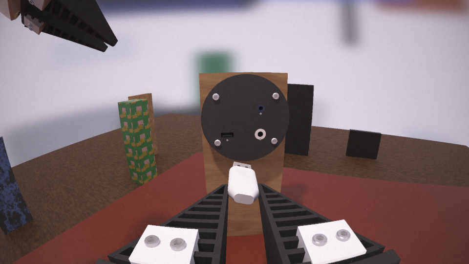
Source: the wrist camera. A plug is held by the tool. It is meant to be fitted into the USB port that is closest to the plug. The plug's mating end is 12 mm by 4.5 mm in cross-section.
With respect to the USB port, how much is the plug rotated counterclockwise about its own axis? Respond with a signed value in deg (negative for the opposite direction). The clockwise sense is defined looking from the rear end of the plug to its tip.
-14

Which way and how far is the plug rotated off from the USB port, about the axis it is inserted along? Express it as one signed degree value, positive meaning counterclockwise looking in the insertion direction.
-14°

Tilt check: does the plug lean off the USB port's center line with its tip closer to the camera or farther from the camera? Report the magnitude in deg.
farther, 4°
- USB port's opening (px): (227, 135)
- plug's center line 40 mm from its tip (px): (243, 196)

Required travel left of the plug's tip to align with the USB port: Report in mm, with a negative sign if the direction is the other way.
8.6
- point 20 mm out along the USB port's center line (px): (227, 141)
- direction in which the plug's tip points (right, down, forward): [0.01, -0.22, 0.97]
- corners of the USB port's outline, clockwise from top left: (220, 132), (233, 132), (233, 137), (221, 137)
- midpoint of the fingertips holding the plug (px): (243, 187)
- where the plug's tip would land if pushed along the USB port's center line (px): (236, 136)

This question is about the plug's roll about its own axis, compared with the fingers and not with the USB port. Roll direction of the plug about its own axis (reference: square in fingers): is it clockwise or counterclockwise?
clockwise

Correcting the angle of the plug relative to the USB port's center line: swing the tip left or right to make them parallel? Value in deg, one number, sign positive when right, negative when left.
-3

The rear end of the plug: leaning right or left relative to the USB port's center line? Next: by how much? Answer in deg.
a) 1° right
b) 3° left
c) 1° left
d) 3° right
b
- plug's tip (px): (241, 166)
